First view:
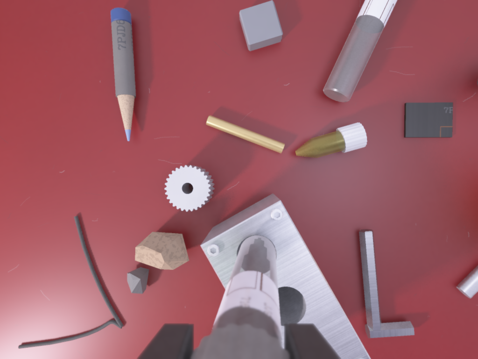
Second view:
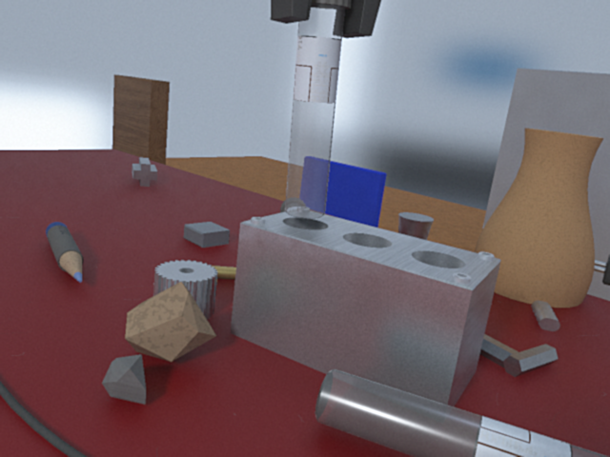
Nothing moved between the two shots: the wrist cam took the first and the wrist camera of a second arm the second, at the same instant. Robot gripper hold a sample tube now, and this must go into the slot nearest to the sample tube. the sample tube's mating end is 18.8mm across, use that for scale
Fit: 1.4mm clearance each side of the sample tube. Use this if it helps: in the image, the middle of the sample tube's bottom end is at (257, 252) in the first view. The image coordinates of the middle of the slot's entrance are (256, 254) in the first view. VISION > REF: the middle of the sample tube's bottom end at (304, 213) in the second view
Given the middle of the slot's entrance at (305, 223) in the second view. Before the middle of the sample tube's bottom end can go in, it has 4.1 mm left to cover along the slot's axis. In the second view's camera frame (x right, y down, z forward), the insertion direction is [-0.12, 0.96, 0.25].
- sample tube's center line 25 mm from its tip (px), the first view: (255, 269)
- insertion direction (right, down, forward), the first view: [0.04, -0.02, 1.00]
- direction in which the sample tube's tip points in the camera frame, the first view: [0.10, -0.06, 0.99]
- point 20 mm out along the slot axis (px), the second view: (310, 181)
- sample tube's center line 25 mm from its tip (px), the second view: (309, 161)
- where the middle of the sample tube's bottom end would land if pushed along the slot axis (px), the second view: (303, 222)
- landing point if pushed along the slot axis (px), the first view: (257, 250)
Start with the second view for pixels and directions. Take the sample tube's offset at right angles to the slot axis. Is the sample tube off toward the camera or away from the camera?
away from the camera
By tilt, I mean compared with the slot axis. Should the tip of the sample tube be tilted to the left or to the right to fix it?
The tip should be tilted to the left.
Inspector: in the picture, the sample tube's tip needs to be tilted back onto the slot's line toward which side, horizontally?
Left
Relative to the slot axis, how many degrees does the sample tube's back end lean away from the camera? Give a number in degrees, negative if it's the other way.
-4
